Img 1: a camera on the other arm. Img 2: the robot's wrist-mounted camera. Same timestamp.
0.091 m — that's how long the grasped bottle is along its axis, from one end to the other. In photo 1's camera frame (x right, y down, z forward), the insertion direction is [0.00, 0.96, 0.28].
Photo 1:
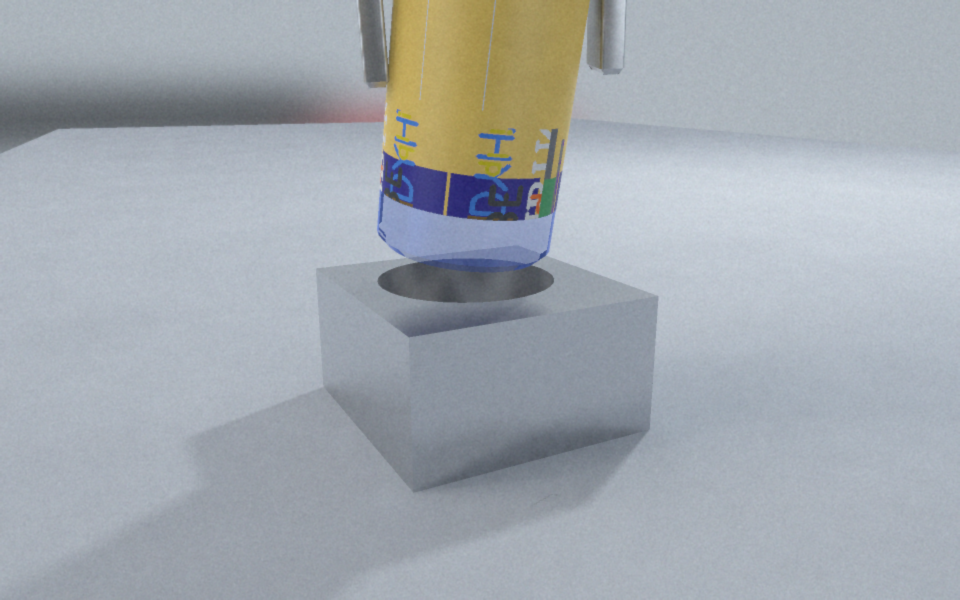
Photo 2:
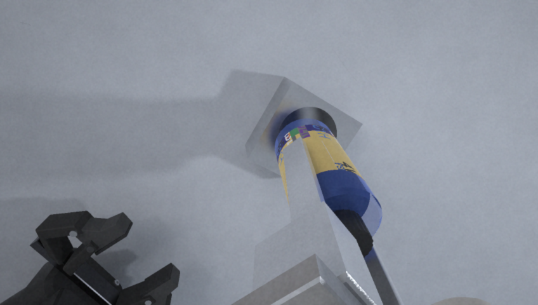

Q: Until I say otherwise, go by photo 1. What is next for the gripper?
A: Tilt the grasped bottle's tail end 7° left and 6° away from the camera, pivoting on its leading end. Shift the grasped bottle 5.7 mm away from the camera. Then slide it straight in.
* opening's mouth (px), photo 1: (465, 278)
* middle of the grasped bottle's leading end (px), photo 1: (463, 244)
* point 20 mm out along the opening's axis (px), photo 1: (465, 194)
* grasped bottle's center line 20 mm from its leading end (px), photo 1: (473, 158)
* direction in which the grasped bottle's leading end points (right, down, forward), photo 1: [-0.12, 0.92, 0.37]
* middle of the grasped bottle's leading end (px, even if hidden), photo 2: (303, 144)
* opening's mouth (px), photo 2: (307, 136)
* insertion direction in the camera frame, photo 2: [-0.13, -0.34, 0.93]
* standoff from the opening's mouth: 9.3 mm
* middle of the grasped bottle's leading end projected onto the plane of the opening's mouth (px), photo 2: (300, 140)
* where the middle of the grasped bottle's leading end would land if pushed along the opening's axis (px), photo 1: (463, 284)
